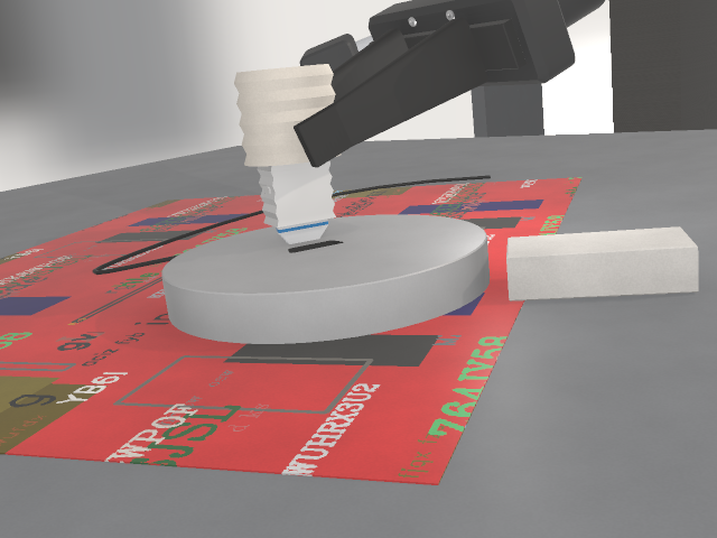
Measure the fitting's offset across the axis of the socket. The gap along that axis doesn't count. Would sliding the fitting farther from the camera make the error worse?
Yes
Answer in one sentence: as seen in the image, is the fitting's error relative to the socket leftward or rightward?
Its error is leftward.
